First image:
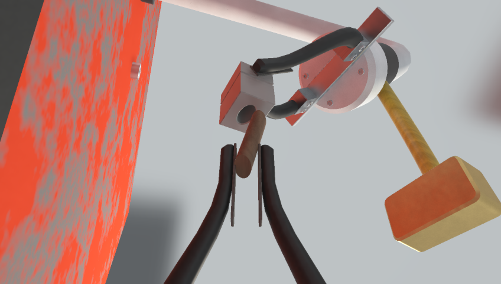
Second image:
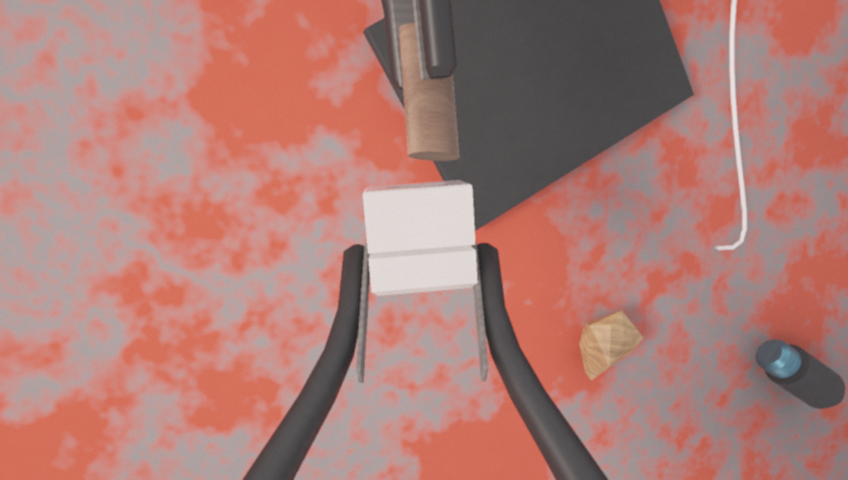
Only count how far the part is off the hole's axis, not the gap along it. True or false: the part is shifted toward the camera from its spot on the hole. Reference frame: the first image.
True
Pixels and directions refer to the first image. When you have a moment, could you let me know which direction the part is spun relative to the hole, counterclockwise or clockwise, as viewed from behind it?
Counterclockwise
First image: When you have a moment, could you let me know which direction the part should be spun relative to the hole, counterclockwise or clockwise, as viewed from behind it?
Clockwise
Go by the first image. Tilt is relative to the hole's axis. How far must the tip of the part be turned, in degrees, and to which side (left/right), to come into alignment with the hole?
13.7 degrees, left
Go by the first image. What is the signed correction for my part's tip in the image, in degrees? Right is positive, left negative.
-13.7°
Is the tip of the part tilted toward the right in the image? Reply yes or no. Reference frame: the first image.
yes
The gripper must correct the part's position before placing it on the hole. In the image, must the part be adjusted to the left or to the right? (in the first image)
To the left
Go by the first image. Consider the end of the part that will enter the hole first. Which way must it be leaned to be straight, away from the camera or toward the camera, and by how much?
Toward the camera, 8.9°
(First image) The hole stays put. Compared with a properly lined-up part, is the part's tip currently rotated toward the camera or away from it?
The tip is rotated 8.9° away from the camera.
